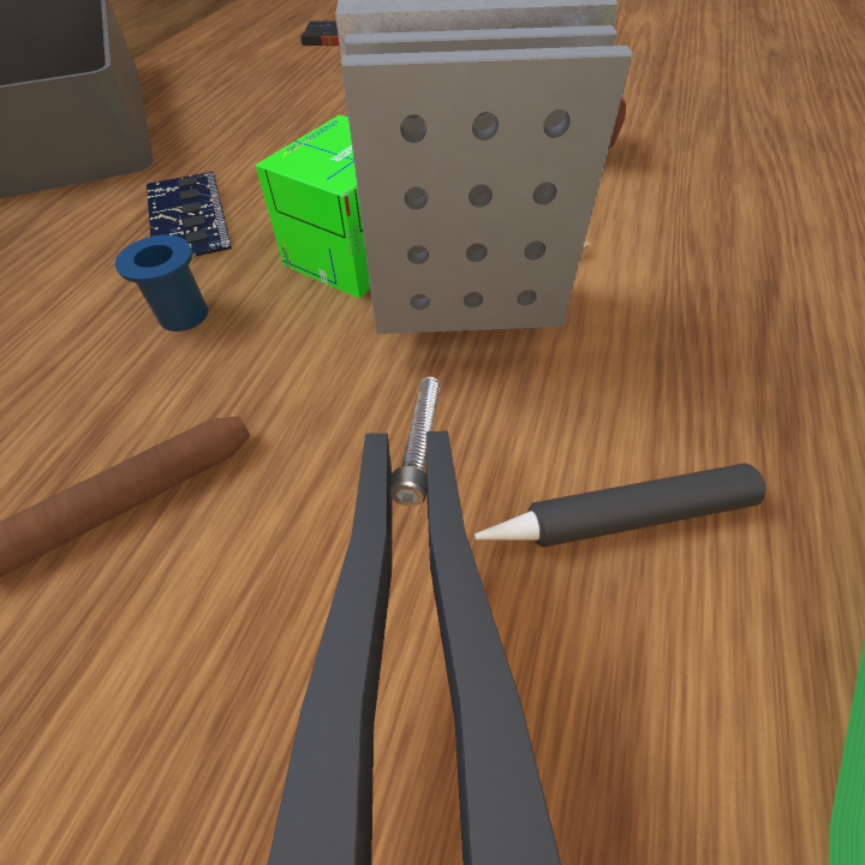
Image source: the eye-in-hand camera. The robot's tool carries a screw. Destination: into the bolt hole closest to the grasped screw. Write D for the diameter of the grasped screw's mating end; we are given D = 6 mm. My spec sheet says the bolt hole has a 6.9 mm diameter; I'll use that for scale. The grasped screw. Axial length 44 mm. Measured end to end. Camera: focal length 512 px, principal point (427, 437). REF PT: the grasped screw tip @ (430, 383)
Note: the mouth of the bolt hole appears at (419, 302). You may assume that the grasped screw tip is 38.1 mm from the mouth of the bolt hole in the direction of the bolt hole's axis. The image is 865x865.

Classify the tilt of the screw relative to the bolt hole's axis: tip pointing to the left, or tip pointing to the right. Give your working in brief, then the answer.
Tip at (430, 383)
30 mm back along its center line: (415, 455)
If it were straight, that would be at (435, 467)
The difference has a component of 19.2 px to the left
At about 3.78 px/mm, that's 19.2 / 3.78 = 5.1 mm
Its tail end leans asin(5.1 / 30) = 10° that way, so its tip points to the right
Final answer: right

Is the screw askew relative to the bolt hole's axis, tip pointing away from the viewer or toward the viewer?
away

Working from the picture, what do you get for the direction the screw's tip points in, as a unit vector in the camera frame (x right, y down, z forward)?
[0.14, -0.69, 0.71]

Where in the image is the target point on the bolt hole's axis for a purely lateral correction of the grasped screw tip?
(423, 384)

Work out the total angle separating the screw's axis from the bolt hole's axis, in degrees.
14 degrees

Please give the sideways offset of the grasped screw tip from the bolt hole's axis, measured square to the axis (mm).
2.2 mm
